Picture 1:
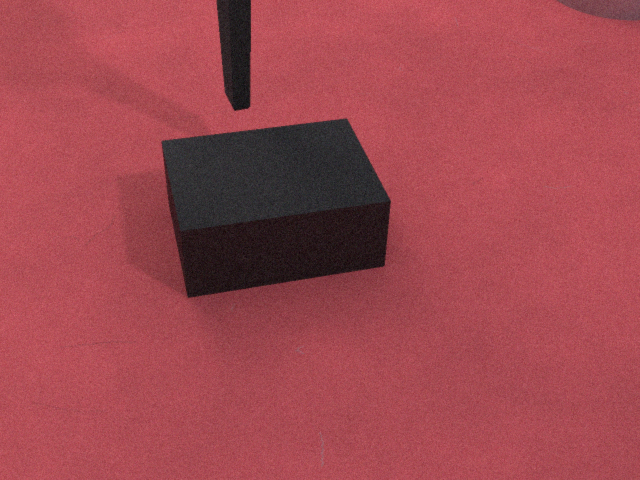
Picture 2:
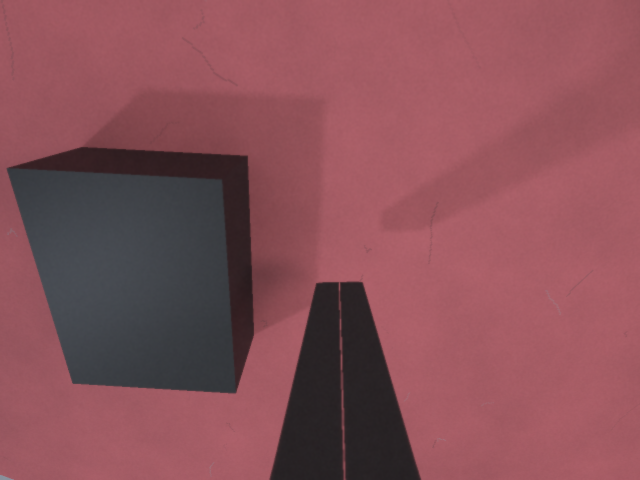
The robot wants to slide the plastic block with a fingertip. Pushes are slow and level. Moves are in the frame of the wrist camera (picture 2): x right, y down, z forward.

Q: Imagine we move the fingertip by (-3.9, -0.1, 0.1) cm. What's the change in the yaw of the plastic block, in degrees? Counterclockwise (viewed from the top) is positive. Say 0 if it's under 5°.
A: 0

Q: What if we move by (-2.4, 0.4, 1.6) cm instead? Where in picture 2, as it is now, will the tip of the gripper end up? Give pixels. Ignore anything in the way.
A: (262, 295)

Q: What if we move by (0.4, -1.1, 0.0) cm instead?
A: (352, 250)

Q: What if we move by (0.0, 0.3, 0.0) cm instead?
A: (339, 300)

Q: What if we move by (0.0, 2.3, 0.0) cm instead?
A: (339, 374)

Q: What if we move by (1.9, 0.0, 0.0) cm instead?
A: (408, 290)
